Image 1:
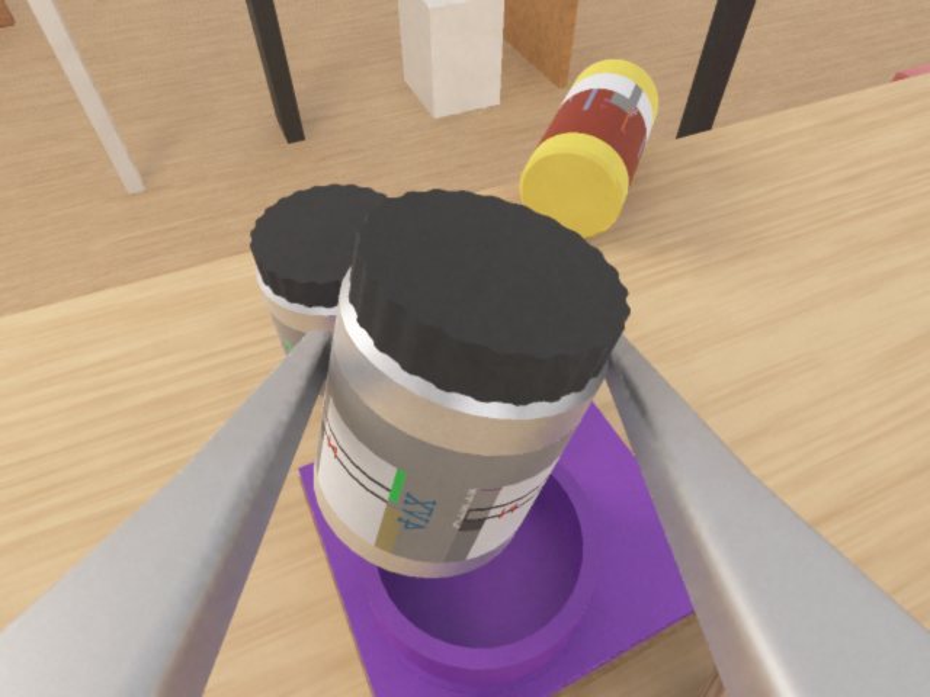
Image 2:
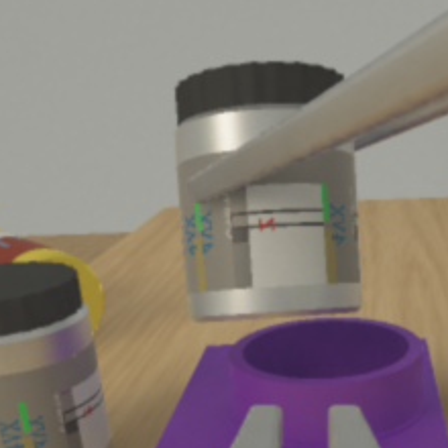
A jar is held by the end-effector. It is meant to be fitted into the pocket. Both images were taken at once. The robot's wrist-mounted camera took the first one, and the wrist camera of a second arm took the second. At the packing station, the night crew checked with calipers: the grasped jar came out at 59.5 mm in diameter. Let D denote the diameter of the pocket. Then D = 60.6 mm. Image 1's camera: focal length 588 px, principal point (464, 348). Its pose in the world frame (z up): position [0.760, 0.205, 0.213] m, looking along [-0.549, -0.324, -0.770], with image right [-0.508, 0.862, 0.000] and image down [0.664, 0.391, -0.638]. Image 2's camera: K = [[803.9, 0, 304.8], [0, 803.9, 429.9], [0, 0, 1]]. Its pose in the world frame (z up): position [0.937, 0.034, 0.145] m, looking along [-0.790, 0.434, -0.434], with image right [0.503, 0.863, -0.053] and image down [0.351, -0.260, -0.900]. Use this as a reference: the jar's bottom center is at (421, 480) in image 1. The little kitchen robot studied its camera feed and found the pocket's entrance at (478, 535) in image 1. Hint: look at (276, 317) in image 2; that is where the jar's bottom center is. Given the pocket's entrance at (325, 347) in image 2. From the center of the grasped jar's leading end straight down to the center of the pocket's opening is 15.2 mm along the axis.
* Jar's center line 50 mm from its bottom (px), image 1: (465, 352)
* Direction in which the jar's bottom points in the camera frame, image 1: [-0.25, 0.73, 0.64]
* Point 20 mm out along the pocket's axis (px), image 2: (323, 293)
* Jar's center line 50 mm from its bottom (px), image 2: (266, 167)
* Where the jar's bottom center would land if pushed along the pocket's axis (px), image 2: (279, 359)
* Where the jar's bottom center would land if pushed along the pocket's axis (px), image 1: (423, 503)
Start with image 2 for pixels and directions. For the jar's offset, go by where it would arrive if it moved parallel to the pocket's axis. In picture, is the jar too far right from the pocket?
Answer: No
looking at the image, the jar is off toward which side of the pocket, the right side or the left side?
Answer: the left side
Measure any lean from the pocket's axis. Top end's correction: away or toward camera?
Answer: toward
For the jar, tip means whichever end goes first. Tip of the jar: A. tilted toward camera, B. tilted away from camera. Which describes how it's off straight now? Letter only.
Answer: A
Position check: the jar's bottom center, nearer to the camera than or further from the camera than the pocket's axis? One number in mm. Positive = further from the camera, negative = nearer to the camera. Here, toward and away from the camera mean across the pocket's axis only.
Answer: -9.2
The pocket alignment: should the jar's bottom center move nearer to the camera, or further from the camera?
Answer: Further
